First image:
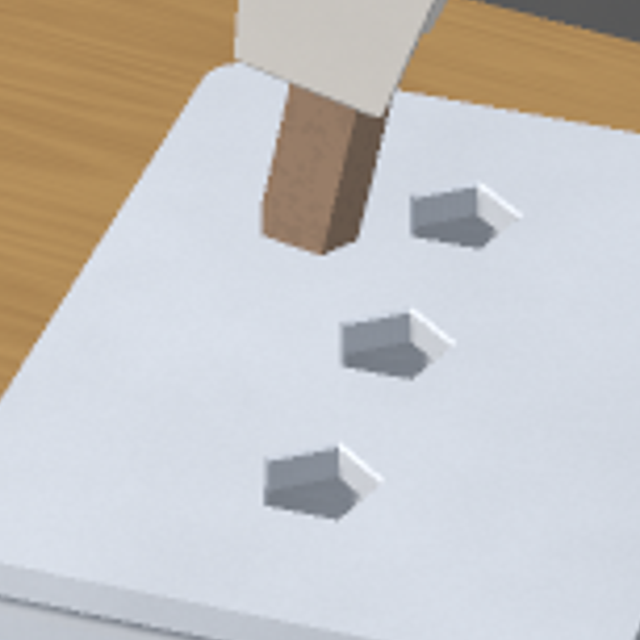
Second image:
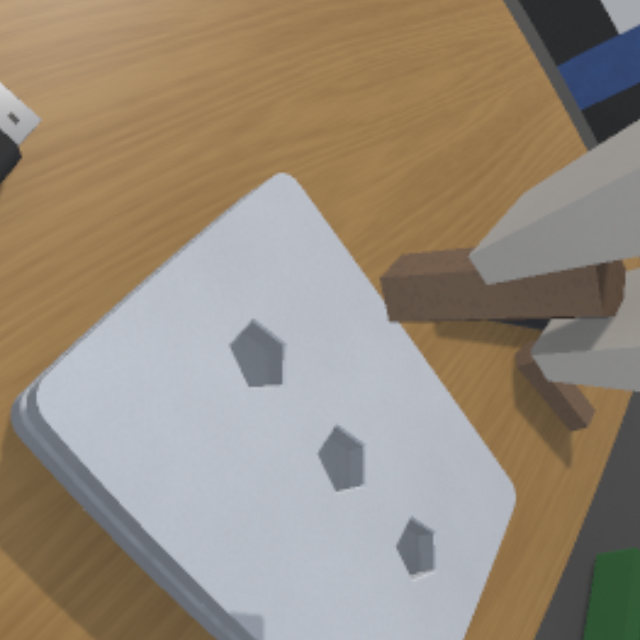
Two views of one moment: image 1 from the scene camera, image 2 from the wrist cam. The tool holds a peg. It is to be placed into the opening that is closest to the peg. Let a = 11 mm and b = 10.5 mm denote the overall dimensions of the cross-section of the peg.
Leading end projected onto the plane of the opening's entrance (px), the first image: (309, 477)

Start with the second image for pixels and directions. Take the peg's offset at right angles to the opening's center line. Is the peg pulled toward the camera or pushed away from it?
pushed

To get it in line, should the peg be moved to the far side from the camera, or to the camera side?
To the camera side, 1.2 mm.
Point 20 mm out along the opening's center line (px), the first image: (316, 335)
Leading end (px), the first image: (304, 229)
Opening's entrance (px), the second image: (261, 356)

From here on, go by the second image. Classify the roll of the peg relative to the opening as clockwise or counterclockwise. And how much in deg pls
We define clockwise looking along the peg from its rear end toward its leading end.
0 degrees

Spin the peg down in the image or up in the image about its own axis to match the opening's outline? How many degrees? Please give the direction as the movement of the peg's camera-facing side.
0 degrees
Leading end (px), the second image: (402, 291)

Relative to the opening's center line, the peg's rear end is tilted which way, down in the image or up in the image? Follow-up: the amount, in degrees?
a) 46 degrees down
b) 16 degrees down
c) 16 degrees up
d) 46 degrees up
b

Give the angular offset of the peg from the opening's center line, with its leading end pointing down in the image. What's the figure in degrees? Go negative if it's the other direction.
-16
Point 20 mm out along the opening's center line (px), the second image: (337, 322)
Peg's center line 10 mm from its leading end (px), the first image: (324, 145)
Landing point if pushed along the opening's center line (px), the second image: (265, 353)
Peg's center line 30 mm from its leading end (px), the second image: (582, 281)
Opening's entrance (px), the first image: (318, 480)
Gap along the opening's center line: 33.6 mm

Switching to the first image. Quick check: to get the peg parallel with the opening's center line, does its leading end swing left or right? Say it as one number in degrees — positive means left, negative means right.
-13

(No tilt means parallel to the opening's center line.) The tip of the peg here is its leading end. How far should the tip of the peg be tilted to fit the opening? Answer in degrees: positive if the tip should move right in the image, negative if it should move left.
+13°

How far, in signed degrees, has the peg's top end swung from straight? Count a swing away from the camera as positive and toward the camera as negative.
+10°

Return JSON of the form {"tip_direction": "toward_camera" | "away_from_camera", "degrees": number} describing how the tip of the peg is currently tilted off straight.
{"tip_direction": "toward_camera", "degrees": 10}
